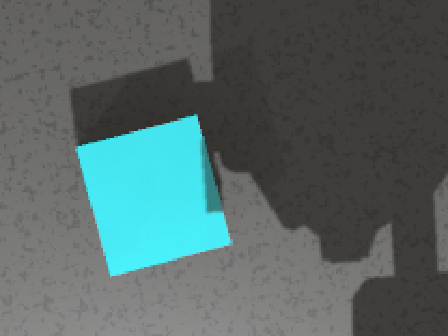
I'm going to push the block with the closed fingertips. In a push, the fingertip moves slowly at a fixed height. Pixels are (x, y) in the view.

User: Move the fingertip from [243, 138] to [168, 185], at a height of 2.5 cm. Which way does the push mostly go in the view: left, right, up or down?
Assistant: left

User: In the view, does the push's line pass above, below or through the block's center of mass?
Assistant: Through it

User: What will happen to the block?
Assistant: It slides along with almost no turn.
